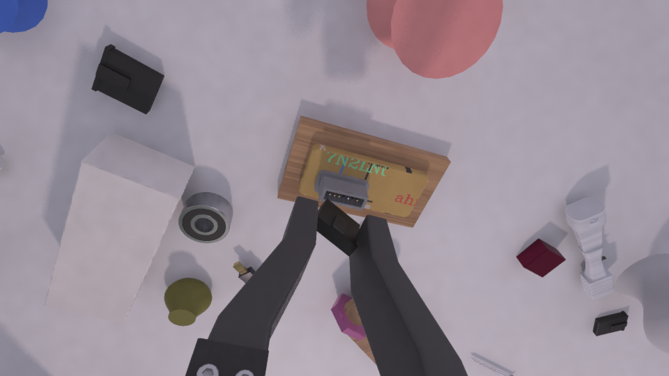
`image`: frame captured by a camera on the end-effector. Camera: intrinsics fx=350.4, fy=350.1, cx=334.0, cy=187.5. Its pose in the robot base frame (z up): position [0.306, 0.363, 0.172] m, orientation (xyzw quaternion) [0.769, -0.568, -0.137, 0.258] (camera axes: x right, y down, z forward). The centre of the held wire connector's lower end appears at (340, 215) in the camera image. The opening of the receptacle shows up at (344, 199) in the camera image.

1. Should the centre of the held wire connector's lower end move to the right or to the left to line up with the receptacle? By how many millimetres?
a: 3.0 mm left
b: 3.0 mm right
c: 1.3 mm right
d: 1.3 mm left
b
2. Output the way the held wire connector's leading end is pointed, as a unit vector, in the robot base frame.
[-0.20, -0.31, -0.93]
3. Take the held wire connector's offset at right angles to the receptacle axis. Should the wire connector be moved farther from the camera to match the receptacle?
Yes
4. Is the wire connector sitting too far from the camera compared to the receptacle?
No
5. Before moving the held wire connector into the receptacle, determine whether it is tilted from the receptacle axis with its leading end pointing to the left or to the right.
right
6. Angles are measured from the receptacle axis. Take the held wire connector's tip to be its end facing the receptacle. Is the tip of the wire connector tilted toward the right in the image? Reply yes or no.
yes
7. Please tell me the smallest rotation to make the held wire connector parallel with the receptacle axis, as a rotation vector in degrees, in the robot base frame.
[18, -12, 0]
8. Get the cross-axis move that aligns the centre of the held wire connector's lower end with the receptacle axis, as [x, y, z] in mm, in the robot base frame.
[0.5, -3.2, 0.0]
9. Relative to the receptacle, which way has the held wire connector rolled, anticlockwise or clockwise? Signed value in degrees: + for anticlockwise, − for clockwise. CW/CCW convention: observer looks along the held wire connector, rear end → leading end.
-19
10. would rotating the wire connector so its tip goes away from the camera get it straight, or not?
no
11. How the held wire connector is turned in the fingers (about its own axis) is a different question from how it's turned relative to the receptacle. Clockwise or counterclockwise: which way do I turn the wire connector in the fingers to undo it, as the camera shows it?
counterclockwise
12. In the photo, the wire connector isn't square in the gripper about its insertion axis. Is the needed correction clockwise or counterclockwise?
Counterclockwise
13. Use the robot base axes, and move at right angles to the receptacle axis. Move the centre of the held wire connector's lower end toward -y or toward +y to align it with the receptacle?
-y
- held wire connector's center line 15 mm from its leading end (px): (335, 227)
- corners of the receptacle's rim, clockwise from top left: (326, 190), (364, 199), (360, 207), (323, 199)
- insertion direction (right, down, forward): [-0.08, -0.55, 0.83]
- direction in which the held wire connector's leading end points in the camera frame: [0.15, -0.29, 0.95]
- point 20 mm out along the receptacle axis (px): (348, 224)
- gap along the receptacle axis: 13.6 mm
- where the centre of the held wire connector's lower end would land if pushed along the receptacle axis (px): (337, 198)
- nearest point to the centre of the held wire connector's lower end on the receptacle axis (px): (347, 215)
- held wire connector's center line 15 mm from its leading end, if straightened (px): (343, 235)
